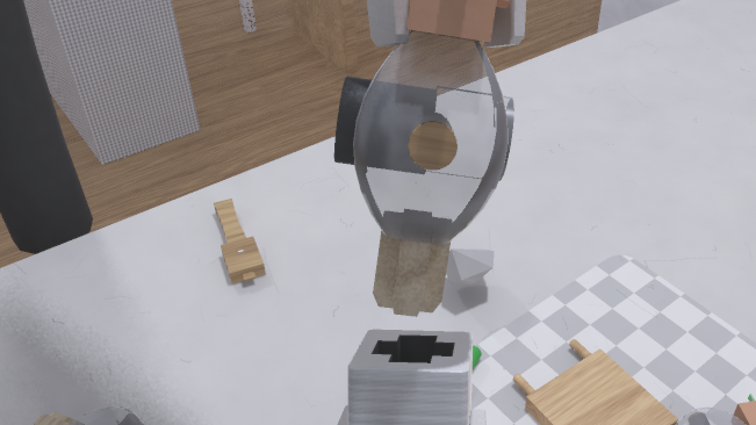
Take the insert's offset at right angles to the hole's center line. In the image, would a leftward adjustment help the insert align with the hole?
No
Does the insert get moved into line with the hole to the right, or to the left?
right
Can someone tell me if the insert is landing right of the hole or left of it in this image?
It's landing left of it.
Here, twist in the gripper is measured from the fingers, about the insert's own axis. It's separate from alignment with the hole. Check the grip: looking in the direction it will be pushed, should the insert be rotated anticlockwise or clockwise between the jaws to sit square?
It should be rotated anticlockwise between the jaws.
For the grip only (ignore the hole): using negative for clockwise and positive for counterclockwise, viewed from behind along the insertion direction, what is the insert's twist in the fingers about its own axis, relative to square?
-26°
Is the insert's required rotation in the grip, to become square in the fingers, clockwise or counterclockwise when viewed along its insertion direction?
Counterclockwise
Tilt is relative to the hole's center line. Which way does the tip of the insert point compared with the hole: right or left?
Left
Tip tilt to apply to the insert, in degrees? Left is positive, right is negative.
-7°
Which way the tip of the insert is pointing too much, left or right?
It points too much to the left.
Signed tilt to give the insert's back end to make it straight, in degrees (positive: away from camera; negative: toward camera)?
+3°
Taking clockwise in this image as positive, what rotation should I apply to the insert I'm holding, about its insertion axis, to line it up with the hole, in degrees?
+7°
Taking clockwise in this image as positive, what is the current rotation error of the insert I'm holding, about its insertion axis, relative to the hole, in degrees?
-7°
